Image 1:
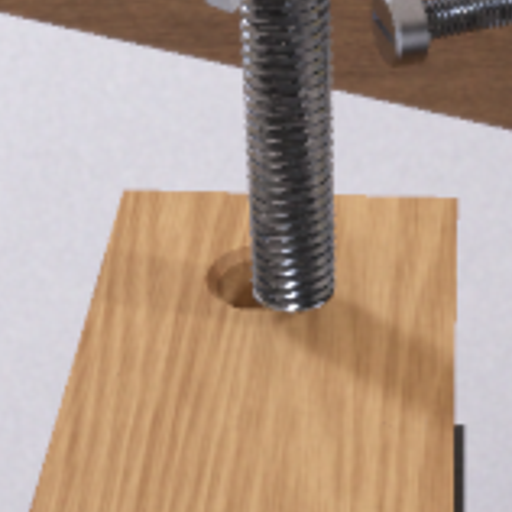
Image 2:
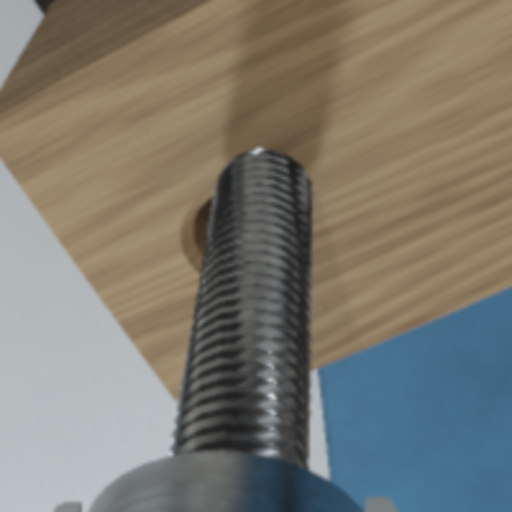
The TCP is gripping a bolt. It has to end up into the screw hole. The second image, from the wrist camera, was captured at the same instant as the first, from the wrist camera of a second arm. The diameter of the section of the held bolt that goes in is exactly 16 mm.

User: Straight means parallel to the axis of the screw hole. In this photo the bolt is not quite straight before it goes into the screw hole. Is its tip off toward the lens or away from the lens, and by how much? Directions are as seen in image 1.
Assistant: Toward the lens, 3°
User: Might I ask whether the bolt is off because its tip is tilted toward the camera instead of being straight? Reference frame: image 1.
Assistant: Yes
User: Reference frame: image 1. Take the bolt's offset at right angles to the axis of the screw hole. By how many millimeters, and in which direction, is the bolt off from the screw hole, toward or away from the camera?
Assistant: 9.4 mm toward the camera
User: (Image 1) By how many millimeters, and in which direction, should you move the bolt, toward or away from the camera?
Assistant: 9.4 mm away from the camera
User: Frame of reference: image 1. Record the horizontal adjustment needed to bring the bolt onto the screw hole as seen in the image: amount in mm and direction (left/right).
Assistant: 6.6 mm left
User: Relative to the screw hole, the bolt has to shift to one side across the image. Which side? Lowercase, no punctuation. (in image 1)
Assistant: left
